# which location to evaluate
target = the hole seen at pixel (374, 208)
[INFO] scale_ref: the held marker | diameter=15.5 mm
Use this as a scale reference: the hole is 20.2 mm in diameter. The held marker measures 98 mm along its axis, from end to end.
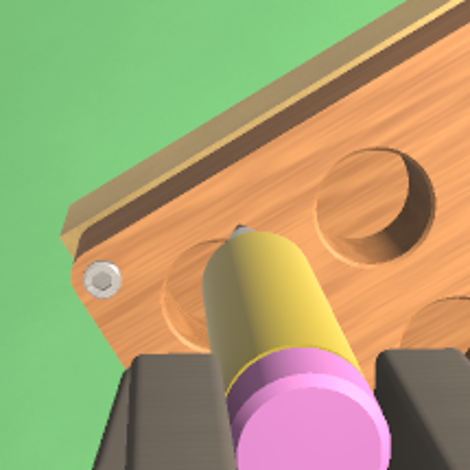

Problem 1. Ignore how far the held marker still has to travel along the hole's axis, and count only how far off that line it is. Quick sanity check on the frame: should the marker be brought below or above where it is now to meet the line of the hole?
Above
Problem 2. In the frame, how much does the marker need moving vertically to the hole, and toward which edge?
1.2 mm, toward the top edge
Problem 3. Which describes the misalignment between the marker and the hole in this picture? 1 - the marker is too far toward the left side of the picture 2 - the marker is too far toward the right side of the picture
1
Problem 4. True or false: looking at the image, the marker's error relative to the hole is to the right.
False
